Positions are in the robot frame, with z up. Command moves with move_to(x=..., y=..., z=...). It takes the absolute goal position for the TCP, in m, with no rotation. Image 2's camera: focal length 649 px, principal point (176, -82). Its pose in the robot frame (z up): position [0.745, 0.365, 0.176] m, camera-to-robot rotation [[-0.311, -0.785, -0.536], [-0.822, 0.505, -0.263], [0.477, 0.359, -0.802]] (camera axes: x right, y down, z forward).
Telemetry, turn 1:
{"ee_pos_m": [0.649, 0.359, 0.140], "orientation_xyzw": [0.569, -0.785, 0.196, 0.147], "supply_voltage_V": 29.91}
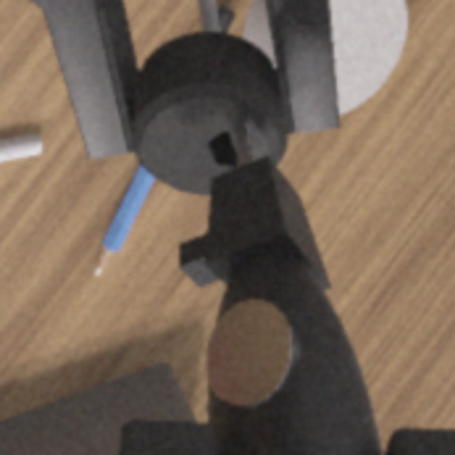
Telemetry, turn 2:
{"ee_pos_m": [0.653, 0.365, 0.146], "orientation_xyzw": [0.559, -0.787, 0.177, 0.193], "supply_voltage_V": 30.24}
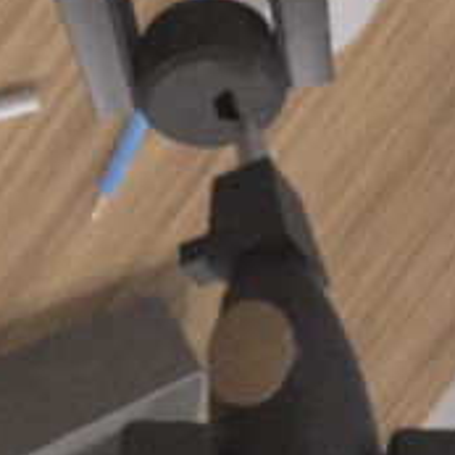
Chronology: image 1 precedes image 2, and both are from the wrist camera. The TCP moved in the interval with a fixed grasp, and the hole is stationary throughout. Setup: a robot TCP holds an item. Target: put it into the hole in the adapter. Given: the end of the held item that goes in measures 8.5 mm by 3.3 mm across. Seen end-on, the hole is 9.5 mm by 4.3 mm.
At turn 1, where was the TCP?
[0.649, 0.359, 0.140]
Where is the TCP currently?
[0.653, 0.365, 0.146]
